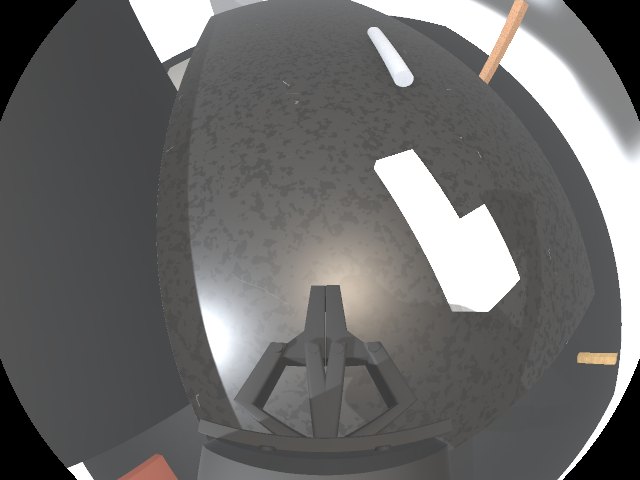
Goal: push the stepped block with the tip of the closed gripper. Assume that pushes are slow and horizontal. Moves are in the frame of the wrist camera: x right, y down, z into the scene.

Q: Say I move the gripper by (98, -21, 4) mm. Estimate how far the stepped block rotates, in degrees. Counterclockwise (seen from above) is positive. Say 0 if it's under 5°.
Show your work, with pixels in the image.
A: The push goes from (325, 291) to (468, 251).
In the image, it goes mostly right.
The center of mass is at (457, 242).
The push's line passes below the center of mass.
Pushing right, below the center of mass, turns it counterclockwise.
Answer: 24

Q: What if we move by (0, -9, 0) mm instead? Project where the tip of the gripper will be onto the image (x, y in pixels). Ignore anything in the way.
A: (325, 275)

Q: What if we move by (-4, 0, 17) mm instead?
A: (319, 285)

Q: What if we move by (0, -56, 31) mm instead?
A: (324, 201)

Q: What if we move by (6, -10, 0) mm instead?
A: (336, 274)
